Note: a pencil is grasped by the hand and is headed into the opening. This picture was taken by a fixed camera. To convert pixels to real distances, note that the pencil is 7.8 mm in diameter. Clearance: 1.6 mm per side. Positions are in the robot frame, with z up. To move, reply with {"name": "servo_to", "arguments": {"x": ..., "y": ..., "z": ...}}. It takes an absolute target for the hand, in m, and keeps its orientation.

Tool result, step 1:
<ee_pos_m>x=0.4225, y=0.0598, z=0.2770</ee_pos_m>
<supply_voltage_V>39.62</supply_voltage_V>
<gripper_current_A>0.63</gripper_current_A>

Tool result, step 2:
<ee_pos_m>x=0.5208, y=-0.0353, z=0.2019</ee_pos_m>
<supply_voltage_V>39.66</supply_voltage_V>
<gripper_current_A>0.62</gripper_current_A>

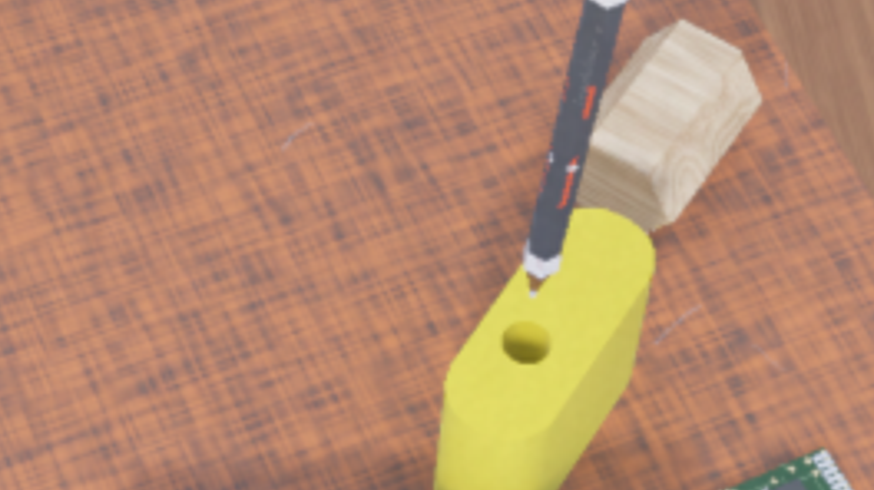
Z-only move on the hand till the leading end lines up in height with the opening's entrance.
{"name": "servo_to", "arguments": {"x": 0.5208, "y": -0.0353, "z": 0.1711}}
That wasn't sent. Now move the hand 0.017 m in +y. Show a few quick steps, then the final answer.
Now at x=0.5208, y=-0.0353, z=0.2019
Move by x=0.0000, y=0.0170, z=0.0000
x: 0.5208 + 0.0000 = 0.5208
y: -0.0353 + 0.0170 = -0.0183
z: 0.2019 + 0.0000 = 0.2019
Final answer: {"name": "servo_to", "arguments": {"x": 0.5208, "y": -0.0183, "z": 0.2019}}
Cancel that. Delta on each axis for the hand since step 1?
x=0.0983, y=-0.0951, z=-0.0751
